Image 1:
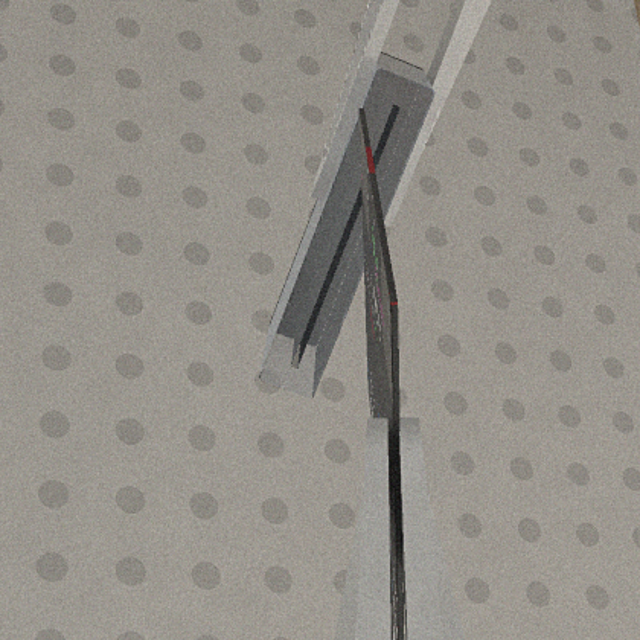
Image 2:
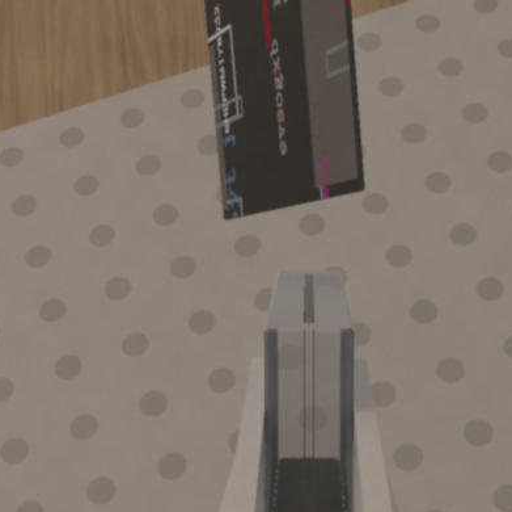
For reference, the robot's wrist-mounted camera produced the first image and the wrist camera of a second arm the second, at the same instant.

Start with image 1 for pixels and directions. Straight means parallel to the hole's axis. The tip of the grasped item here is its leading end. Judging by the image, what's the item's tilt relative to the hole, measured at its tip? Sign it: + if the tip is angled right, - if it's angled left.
-2.0°
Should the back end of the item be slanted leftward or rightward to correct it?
It should be slanted leftward.
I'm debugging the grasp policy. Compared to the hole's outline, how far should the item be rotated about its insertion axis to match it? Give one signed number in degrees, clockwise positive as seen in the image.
23.4°
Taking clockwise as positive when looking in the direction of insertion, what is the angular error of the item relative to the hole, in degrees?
-23.4°
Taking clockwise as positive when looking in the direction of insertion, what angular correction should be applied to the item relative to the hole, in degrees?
23.4°
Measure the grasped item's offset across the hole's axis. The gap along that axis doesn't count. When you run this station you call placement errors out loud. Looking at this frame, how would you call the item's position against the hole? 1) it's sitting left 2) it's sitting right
2
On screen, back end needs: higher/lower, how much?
Higher, 7.7°
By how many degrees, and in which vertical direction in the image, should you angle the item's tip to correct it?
7.7° down
